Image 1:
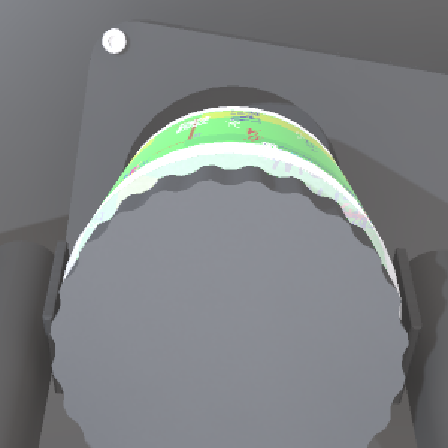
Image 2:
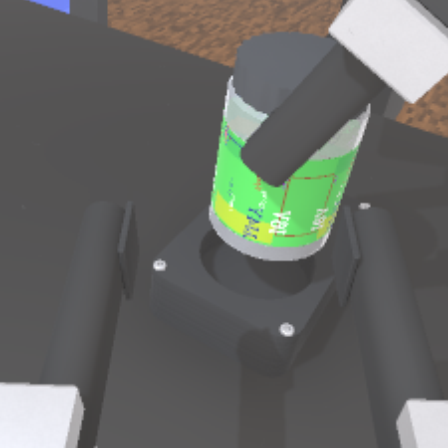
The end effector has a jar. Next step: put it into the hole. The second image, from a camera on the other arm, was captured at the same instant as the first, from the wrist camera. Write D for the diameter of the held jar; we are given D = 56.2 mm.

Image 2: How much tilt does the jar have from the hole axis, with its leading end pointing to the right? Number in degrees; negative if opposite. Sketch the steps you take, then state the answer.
Leading end at (268, 221)
50 mm back along its center line: (290, 130)
If it were straight, that would be at (290, 128)
The difference has a component of 0.1 px to the left
At about 2.44 px/mm, that's 0.1 / 2.44 = 0.0 mm
Its back end leans asin(0.0 / 50) = 0° that way
=> 0
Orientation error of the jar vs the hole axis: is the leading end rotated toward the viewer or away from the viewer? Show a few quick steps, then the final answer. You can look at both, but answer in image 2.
Leading end at (268, 221)
50 mm back along its center line: (290, 130)
If it were straight, that would be at (290, 128)
The difference has a component of 1.9 px toward the viewer
At about 1.17 px/mm, that's 1.9 / 1.17 = 1.6 mm
Its back end leans asin(1.6 / 50) = 2° that way, so its leading end points away from the viewer
=> away
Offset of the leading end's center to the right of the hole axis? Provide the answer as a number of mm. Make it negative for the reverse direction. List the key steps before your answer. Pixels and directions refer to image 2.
Leading end at (268, 221), hole at (257, 255)
Gap along the axis ≈ 22.7 mm
Pushed straight in, it lands at (259, 257)
Its miss has a component of 2.4 px to the right
Scale that way ≈ 2.03 px/mm
Offset = 2.4 / 2.03 = 1.2 mm
=> 1.2
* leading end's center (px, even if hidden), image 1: (231, 225)
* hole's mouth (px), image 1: (230, 199)
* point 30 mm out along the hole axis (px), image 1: (233, 227)
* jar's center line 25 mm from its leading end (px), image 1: (230, 254)
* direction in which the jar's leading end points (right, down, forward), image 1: [0.09, -0.31, 0.95]
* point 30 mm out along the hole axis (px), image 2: (268, 208)
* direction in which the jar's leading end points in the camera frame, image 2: [-0.09, 0.74, 0.66]
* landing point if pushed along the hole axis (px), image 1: (229, 204)
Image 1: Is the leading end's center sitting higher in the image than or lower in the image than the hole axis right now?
lower
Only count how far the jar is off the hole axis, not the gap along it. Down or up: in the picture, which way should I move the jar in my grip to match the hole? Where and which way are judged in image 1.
up
